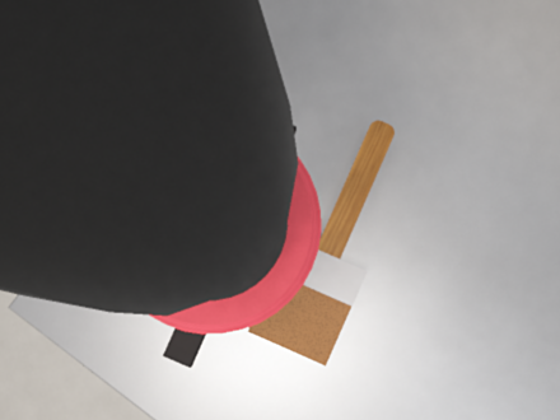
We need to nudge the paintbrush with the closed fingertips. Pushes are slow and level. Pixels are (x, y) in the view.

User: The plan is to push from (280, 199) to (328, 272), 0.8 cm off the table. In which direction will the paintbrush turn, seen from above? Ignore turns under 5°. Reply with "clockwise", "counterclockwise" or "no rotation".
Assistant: no rotation

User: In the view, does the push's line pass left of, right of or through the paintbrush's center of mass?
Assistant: Through it

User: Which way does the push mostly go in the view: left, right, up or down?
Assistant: down
